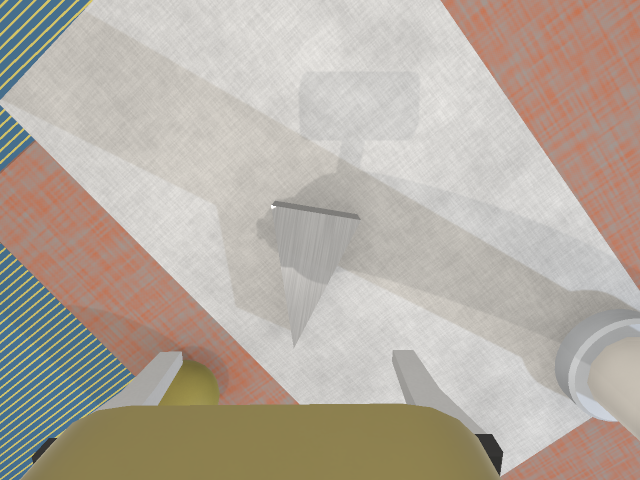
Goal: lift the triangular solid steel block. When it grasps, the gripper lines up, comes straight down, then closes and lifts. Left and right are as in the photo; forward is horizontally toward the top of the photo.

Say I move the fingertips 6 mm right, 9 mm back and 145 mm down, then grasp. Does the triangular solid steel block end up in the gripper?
Yes

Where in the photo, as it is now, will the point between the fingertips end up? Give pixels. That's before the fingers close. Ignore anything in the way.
[311, 259]
